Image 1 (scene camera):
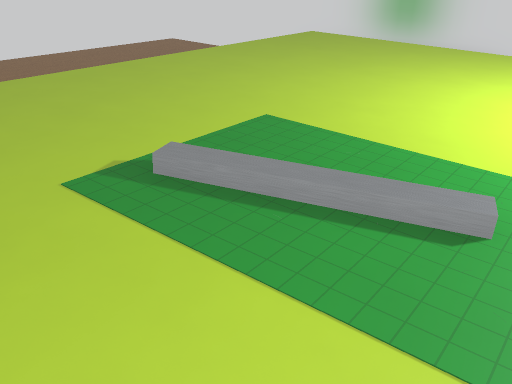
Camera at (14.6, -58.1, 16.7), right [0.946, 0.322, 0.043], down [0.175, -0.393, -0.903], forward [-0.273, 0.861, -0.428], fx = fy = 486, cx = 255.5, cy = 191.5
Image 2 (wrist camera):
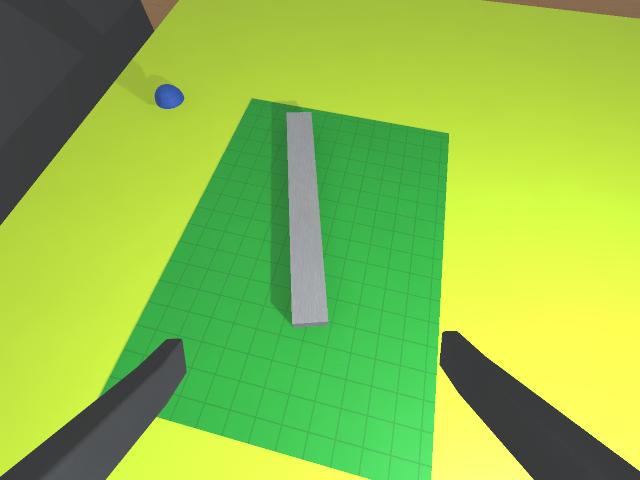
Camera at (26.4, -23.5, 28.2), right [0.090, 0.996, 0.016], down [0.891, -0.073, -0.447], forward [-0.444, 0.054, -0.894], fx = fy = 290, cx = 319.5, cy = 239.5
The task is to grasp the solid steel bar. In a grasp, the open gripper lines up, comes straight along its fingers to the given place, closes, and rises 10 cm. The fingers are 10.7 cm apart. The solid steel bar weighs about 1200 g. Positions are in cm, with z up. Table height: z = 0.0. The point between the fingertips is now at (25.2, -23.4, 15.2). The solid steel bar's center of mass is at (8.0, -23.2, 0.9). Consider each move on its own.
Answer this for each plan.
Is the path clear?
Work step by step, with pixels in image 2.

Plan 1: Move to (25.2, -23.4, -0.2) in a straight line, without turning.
Path of the gripper's tip: (314, 352) to (314, 369)
Height above the table: 15.2 cm to -0.2 cm
After 14.8 cm, a finger hits the table at (246, 379).
Answer: No.

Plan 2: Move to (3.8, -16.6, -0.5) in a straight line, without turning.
Path of the gripper's tip: (314, 352) to (354, 176)
Height above the table: 15.2 cm to -0.5 cm
After 22.5 cm, a finger hits the solid steel bar at (297, 197).
Answer: No.
